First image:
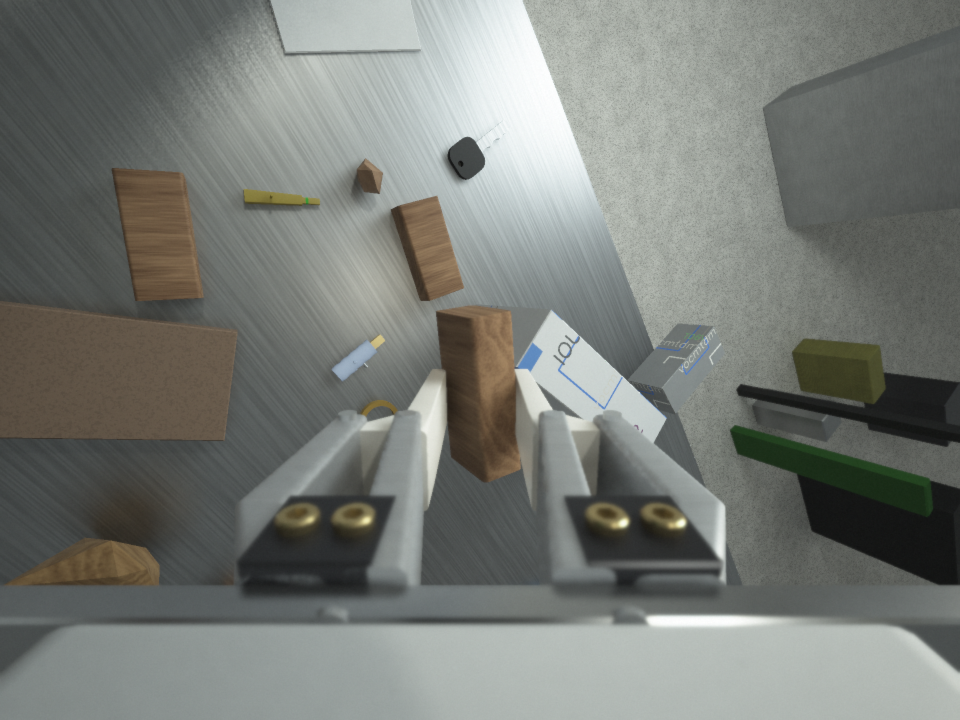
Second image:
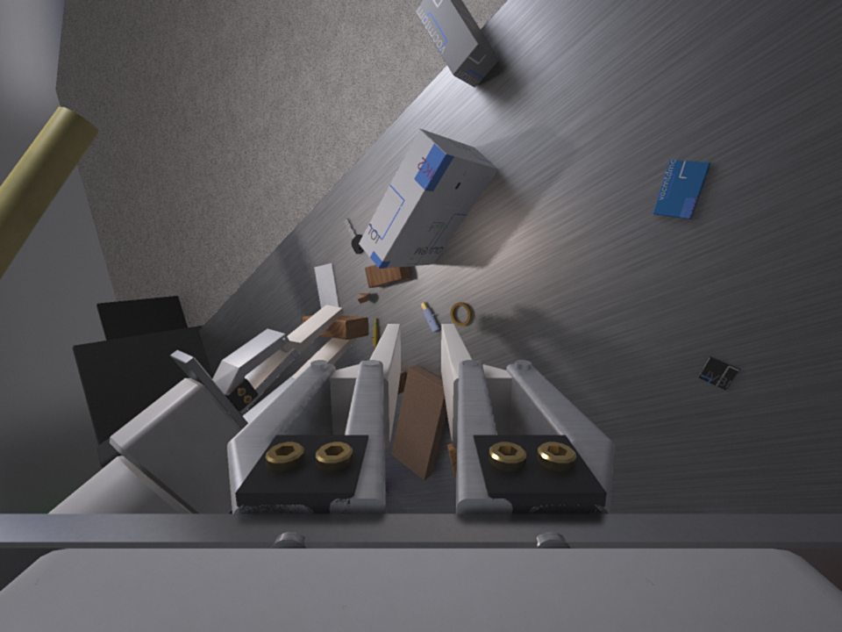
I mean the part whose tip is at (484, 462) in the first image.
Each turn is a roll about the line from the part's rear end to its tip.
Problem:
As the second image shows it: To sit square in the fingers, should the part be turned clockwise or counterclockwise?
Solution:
counterclockwise

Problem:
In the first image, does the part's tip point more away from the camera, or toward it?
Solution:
away

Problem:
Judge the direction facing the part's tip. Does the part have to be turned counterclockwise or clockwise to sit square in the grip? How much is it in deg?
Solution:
counterclockwise, 31°
